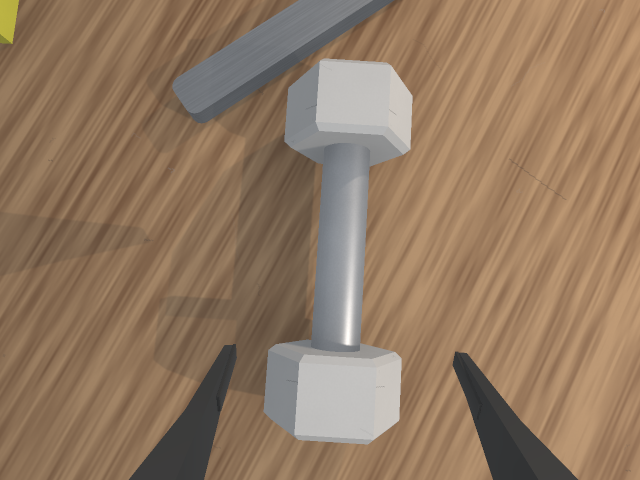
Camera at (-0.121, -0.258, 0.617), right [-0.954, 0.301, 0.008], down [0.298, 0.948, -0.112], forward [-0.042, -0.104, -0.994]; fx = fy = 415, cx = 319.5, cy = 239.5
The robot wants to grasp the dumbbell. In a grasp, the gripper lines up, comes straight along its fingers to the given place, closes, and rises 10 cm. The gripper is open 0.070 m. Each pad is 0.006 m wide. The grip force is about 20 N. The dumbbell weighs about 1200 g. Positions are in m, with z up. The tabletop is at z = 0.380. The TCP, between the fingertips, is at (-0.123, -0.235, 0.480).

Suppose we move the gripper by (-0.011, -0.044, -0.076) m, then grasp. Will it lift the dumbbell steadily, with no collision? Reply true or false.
true

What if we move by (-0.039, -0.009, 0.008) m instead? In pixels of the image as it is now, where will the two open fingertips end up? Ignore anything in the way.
(345, 286) and (572, 294)

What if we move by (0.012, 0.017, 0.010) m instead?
(208, 425) and (447, 432)

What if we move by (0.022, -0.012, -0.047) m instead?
(199, 323) and (361, 329)

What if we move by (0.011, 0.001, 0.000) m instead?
(205, 365) and (423, 372)

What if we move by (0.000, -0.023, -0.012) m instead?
(225, 282) and (420, 289)

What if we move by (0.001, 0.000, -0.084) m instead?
(265, 326) and (398, 331)

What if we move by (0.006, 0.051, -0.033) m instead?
(275, 471) and (455, 477)
